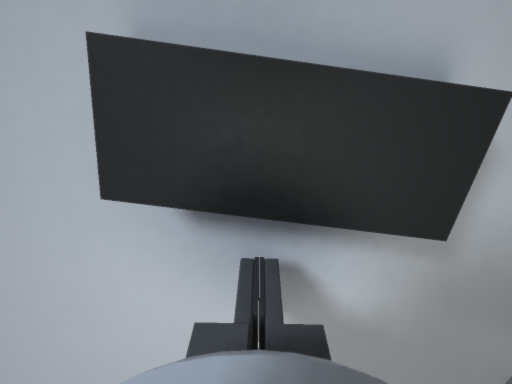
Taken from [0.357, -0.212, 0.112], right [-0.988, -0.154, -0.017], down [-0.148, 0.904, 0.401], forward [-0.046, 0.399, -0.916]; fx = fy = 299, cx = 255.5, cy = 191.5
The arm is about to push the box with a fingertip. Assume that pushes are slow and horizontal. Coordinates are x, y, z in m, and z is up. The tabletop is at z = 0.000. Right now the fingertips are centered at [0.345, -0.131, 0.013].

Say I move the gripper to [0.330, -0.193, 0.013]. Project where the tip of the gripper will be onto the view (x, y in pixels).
[333, 136]

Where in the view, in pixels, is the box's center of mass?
[285, 137]

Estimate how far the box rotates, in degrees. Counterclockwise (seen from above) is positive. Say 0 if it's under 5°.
29
